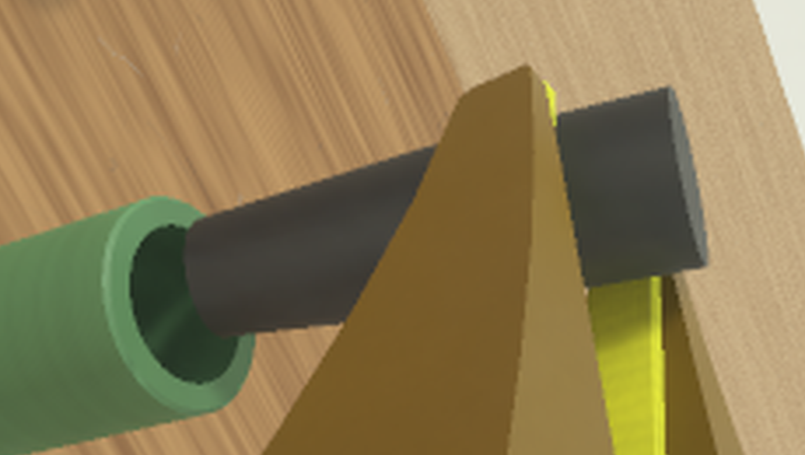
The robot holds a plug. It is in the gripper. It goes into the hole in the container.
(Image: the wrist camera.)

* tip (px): (214, 277)
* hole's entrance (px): (187, 304)
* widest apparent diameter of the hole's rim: 163 px
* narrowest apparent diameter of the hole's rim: 104 px
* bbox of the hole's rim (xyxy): [129, 224, 239, 384]
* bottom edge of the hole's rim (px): (210, 382)
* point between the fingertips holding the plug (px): (572, 164)
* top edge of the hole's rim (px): (164, 225)
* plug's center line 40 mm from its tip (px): (688, 177)
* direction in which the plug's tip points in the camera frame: [-0.95, 0.19, 0.24]
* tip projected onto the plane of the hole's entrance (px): (191, 284)

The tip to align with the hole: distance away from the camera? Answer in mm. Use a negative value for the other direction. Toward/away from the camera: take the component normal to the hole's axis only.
-1

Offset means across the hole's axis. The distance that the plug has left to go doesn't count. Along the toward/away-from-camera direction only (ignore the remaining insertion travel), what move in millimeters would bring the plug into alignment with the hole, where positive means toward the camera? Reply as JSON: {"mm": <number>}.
{"mm": 1}

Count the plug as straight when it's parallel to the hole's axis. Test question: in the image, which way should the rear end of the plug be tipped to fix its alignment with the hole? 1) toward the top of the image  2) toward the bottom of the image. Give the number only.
1

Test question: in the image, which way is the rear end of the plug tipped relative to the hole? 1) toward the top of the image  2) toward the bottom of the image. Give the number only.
2

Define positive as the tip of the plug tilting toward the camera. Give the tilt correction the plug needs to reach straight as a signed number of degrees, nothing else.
-12

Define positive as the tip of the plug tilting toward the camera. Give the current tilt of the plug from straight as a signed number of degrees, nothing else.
12
